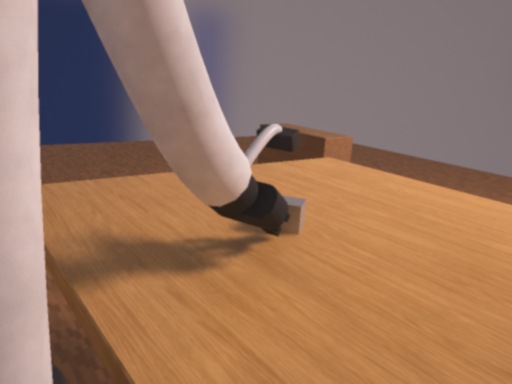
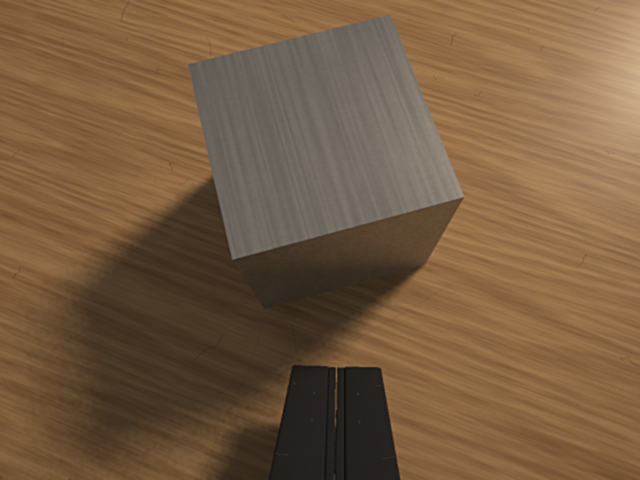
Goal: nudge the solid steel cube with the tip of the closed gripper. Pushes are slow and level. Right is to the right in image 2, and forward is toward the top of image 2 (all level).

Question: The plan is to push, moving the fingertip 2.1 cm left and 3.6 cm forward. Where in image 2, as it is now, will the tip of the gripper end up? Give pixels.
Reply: [249, 239]

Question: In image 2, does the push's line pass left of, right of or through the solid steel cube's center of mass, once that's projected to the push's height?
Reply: Left of it

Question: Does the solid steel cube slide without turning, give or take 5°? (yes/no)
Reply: no

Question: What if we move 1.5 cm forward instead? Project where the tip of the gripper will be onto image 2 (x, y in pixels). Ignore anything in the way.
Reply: [335, 321]

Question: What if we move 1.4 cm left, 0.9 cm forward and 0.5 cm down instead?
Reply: [277, 351]

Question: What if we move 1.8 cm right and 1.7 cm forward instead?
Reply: [410, 313]
